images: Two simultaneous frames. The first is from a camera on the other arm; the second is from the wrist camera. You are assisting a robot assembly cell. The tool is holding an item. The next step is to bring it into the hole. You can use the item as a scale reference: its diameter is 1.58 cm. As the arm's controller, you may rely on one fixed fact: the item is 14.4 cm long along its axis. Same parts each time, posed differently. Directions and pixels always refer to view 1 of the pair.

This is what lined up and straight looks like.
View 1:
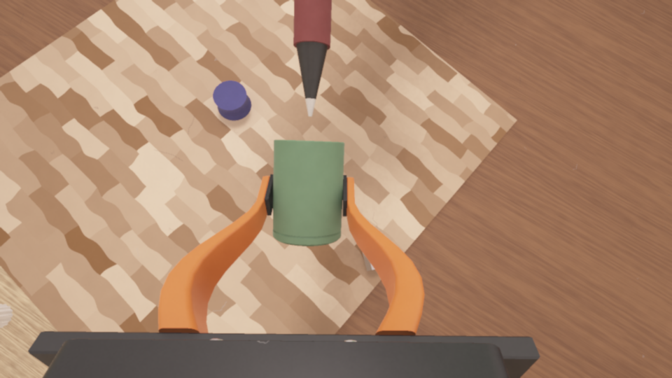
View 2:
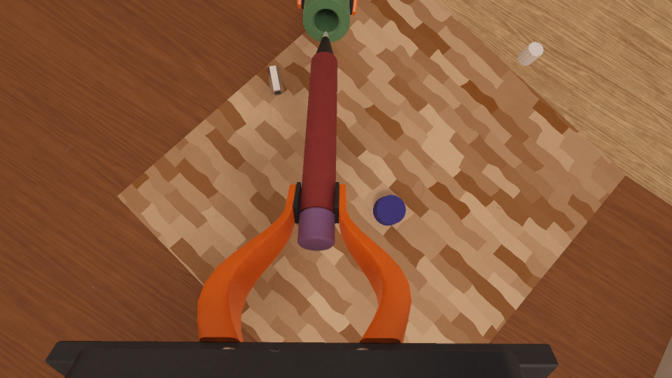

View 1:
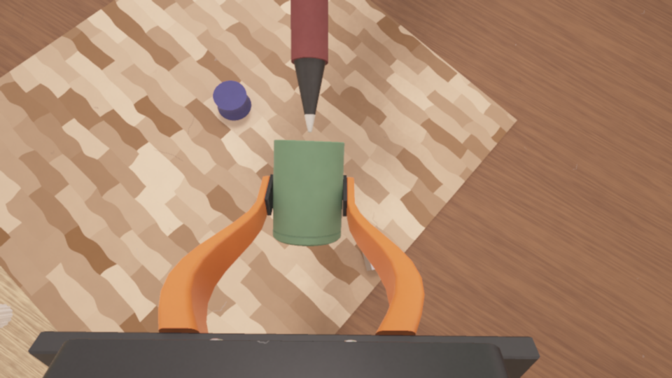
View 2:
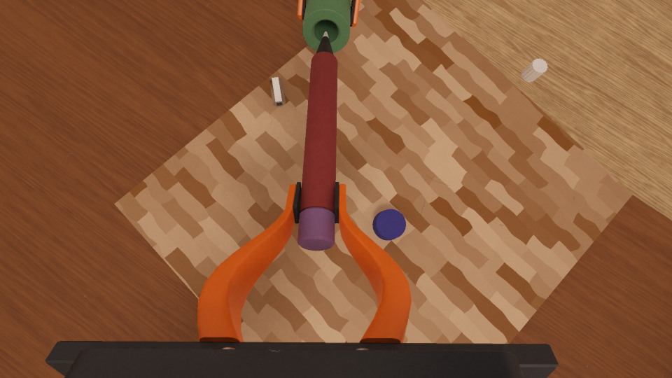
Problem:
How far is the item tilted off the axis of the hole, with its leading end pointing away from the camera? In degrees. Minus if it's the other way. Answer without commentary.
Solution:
-2.3
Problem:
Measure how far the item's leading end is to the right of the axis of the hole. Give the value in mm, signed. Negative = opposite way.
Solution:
0.0
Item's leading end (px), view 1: (309, 132)
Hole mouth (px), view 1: (309, 140)

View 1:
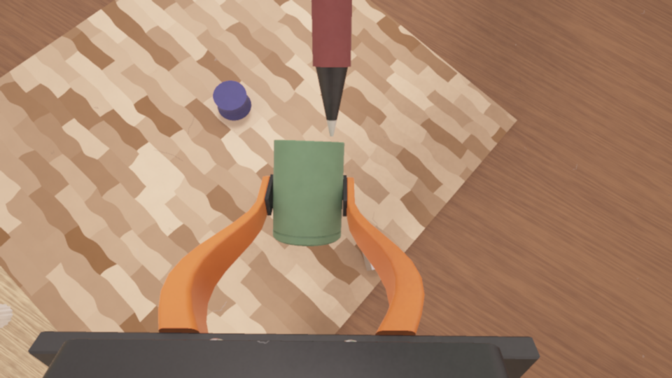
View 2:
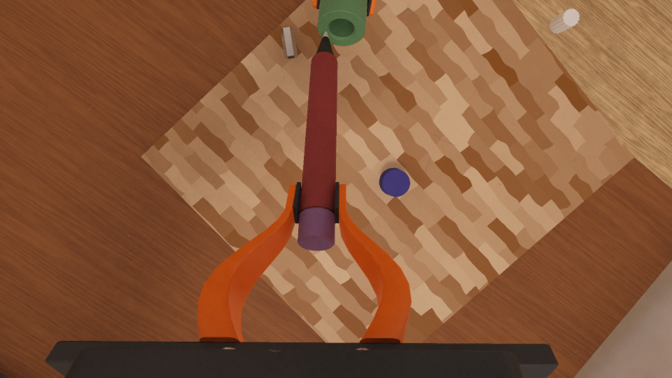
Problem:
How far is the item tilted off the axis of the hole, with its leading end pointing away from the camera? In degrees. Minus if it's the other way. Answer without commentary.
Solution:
14.9
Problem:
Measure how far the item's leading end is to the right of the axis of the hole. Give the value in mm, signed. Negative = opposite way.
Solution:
9.8
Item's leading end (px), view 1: (331, 136)
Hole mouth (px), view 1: (309, 140)
